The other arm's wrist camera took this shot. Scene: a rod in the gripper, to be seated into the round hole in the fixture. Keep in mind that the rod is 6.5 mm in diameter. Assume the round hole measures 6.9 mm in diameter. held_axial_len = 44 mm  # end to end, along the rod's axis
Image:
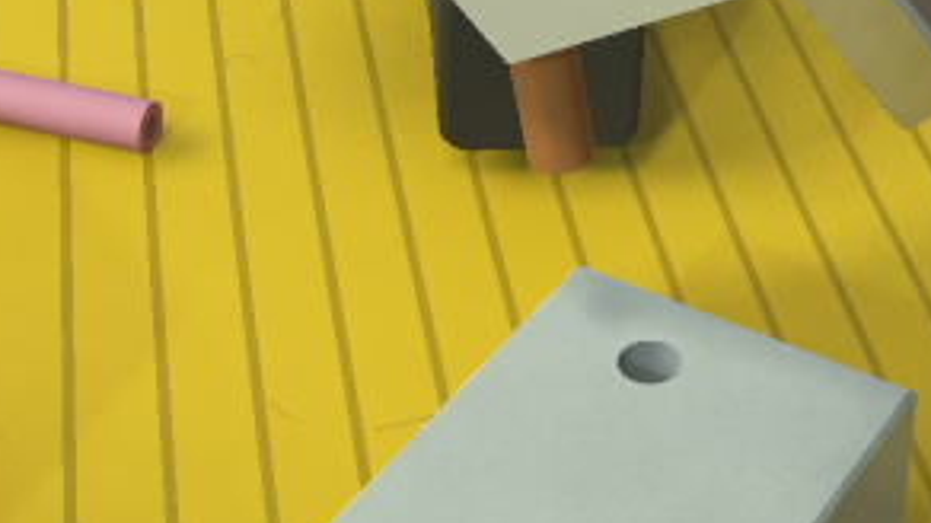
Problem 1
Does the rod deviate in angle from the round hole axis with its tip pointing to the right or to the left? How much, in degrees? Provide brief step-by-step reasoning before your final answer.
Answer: Tip at [562, 155]
10 mm back along its center line: [545, 67]
If it were straight, that would be at [561, 69]
The difference has a component of 16.1 px to the left
At about 10.76 px/mm, that's 16.1 / 10.76 = 1.5 mm
Its back end leans asin(1.5 / 10) = 9° that way, so its tip points to the right
Answer: Right, 9°
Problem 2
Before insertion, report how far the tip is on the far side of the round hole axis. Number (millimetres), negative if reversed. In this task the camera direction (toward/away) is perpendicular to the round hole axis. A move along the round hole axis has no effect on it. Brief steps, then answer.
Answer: Tip at [562, 155], round hole at [649, 362]
Gap along the axis ≈ 31.8 mm
Pushed straight in, it lands at [563, 401]
Its miss has a component of 39.6 px nearer to the camera
Scale that way ≈ 6.43 px/mm
Offset = 39.6 / 6.43 = 6.2 mm
Answer: -6.2
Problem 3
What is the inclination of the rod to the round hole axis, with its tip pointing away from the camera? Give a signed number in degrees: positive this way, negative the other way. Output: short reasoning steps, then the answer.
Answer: If it were straight, the rod would be seen about 53° from end-on
It's seen about 57° from end-on
Its back end leans 57 - 53 = 4° further from the camera, so its tip points nearer to the camera
Answer: -4
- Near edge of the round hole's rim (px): [650, 384]
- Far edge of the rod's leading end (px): [563, 137]
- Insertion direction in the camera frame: [-0.06, 0.81, 0.59]
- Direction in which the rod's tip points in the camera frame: [0.10, 0.83, 0.55]
